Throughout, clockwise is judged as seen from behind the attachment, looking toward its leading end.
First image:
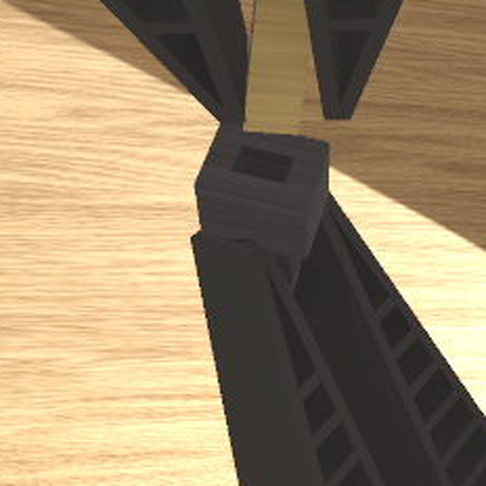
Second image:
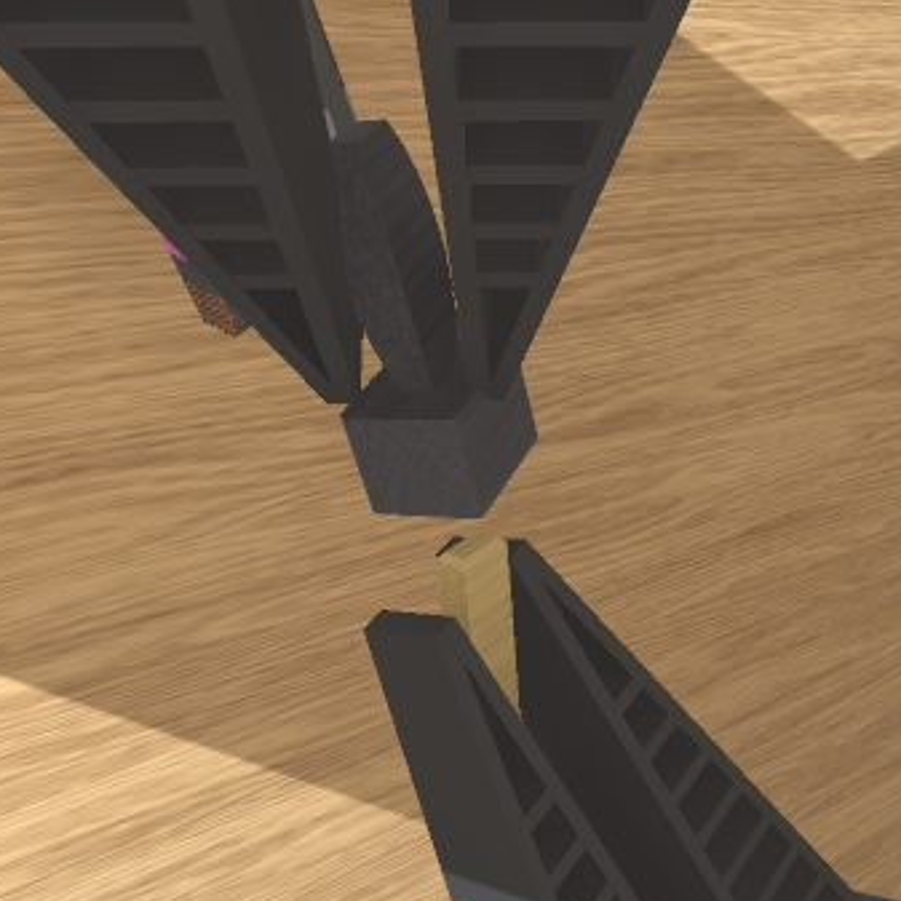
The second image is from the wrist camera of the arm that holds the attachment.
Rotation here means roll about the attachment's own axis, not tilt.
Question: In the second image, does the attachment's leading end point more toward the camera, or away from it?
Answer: away
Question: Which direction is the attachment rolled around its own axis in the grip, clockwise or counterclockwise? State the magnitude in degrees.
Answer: 22 degrees clockwise
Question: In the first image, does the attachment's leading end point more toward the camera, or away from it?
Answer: toward
